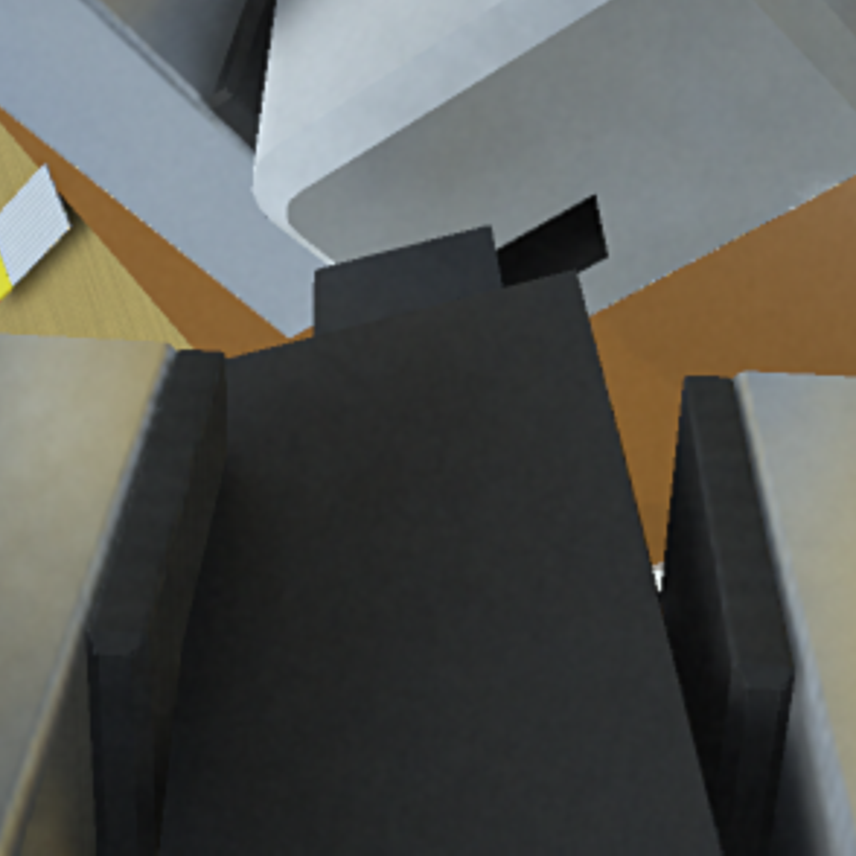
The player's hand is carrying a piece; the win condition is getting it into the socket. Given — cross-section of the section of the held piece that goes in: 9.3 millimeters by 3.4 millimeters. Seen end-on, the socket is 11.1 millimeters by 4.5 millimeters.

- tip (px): (411, 273)
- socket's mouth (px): (539, 260)
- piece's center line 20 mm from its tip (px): (431, 530)
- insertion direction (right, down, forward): [0.00, -0.63, 0.77]
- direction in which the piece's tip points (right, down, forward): [-0.07, -0.38, 0.92]
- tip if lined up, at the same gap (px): (542, 329)
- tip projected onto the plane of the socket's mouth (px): (413, 204)
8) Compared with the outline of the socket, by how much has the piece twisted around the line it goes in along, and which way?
Clockwise, 26°.
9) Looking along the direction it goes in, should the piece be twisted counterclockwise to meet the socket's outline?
Yes.
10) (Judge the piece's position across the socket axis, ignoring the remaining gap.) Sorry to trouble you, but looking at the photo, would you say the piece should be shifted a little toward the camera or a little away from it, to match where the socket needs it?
away
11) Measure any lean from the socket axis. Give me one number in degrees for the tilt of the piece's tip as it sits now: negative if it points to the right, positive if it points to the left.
+4°
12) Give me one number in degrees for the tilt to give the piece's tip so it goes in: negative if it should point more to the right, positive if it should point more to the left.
-4°
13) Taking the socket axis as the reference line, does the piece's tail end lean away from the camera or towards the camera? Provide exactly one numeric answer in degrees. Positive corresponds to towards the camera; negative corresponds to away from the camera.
17
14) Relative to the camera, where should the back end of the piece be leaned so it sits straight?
Away from the camera
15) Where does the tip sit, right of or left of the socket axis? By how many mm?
6.8 mm left
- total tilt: 17°
